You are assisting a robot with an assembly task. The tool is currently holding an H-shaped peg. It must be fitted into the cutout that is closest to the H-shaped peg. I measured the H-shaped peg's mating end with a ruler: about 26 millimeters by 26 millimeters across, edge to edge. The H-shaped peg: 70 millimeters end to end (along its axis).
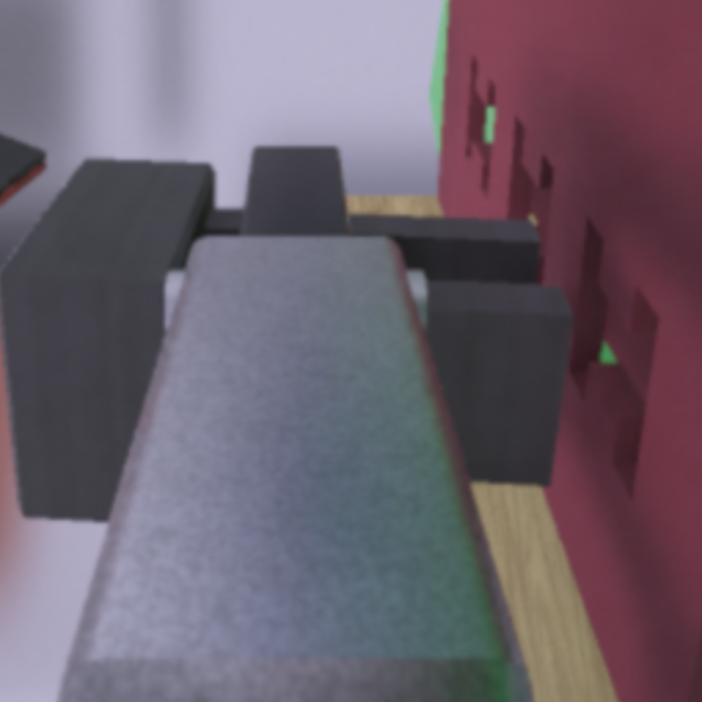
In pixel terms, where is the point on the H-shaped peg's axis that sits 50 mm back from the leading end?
[189, 327]

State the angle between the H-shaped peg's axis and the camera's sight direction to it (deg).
77.3°

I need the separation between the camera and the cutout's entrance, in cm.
13.0 cm

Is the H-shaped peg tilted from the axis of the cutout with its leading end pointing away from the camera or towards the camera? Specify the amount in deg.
towards, 2.3°

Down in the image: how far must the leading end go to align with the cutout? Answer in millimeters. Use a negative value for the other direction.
0.5

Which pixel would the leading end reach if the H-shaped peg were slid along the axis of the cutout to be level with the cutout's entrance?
[592, 344]

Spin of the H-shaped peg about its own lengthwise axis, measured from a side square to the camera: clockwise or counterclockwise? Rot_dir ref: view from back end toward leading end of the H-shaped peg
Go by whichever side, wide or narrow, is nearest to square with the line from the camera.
clockwise

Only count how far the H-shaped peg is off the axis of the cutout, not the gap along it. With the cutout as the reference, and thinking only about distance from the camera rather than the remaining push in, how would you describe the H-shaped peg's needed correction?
Closer to the camera

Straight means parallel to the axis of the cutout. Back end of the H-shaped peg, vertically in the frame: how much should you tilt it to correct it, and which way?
2.7°, down

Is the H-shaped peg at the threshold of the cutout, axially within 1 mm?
no

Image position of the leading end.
[540, 344]

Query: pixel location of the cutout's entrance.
[607, 348]

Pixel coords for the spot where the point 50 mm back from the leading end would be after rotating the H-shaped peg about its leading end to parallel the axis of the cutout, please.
[186, 344]
